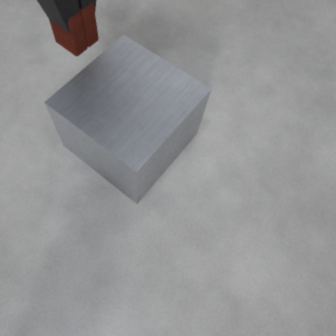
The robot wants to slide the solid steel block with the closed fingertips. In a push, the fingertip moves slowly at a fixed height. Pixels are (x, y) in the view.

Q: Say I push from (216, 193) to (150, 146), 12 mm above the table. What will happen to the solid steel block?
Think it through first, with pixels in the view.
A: In the view, it goes mostly left.
The center of mass is at (130, 120). Projected to the push's height, it's at (130, 130).
The push's line passes through the center of mass.
Pushing left, through the center of mass, slides it with almost no turn.
Answer: It slides along with almost no turn.
